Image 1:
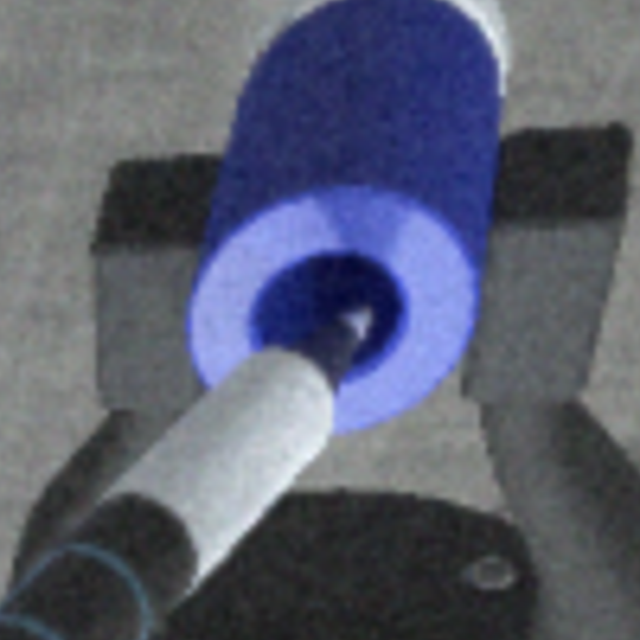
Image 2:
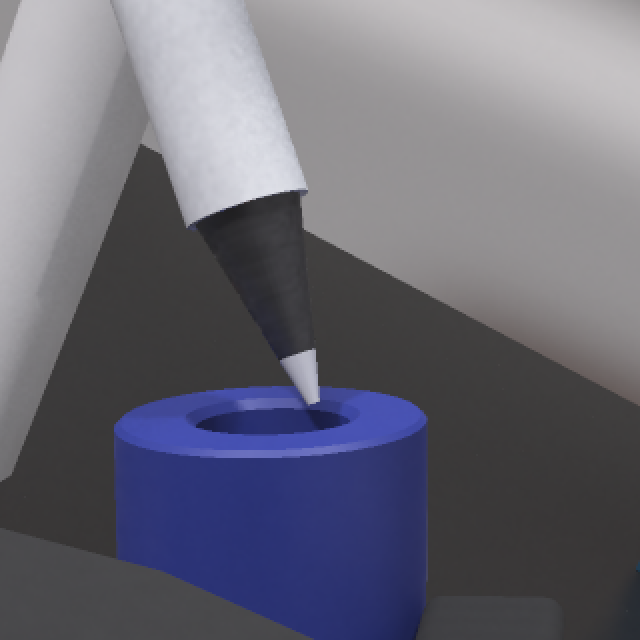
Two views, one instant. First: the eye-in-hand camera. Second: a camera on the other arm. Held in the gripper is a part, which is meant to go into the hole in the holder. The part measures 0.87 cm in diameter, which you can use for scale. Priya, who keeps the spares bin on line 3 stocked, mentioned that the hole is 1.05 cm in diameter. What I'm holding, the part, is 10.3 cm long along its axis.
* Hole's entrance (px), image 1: [327, 321]
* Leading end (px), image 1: [363, 315]
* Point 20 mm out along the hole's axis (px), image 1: [295, 495]
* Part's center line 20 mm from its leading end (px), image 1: [237, 448]
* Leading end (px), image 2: [313, 403]
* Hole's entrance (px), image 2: [273, 415]
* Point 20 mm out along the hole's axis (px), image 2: [270, 124]
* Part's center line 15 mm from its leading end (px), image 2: [244, 199]
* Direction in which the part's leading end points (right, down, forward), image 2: [0.32, 0.95, -0.02]
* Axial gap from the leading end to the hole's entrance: 0.7 mm
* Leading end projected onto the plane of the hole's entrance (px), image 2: [313, 413]
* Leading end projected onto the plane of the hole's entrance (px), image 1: [364, 309]
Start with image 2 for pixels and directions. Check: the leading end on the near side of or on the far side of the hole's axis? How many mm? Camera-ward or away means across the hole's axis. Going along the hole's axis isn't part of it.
0.3 mm to the far side
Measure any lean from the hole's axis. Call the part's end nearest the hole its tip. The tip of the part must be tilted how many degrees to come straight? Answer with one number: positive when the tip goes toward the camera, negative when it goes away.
-12°
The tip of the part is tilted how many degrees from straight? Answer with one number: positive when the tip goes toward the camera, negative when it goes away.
+12°
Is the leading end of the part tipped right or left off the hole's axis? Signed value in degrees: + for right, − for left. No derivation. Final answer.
18
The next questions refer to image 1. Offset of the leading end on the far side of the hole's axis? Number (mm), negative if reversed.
-1.1
